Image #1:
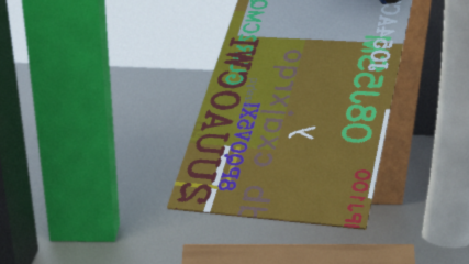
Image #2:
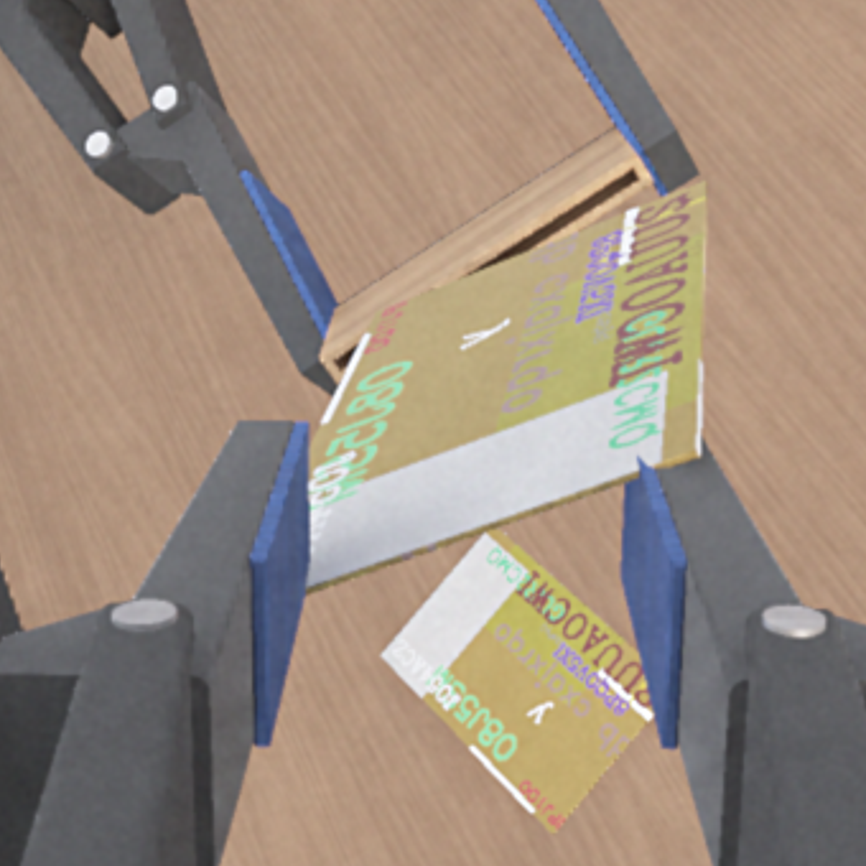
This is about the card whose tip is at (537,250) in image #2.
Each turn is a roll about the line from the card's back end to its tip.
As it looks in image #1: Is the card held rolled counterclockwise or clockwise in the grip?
Clockwise

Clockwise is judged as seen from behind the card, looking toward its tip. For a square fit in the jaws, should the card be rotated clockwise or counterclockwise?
Clockwise

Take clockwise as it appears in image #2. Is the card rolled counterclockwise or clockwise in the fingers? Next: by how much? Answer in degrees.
Counterclockwise, 26°

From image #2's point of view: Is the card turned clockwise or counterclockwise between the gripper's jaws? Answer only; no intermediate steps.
Counterclockwise

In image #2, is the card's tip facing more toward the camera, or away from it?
Away
